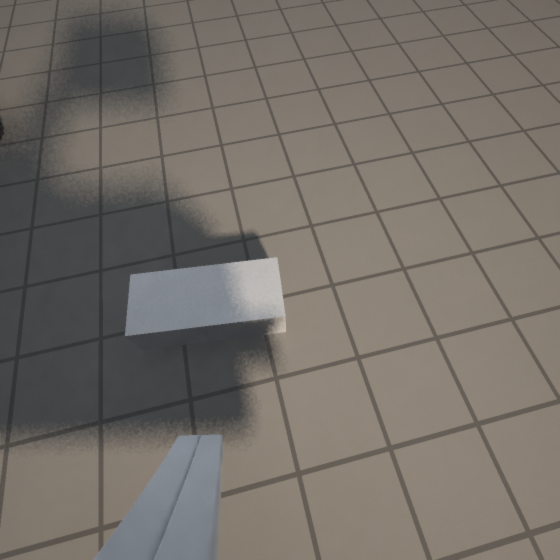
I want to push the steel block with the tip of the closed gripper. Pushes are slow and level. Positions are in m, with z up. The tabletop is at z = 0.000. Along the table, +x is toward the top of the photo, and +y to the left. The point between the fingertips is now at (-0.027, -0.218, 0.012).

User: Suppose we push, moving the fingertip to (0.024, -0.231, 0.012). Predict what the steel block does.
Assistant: It slides, and turns counterclockwise by about 30° (seen from above).

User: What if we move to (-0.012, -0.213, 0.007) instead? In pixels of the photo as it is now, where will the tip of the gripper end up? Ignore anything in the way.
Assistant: (194, 393)
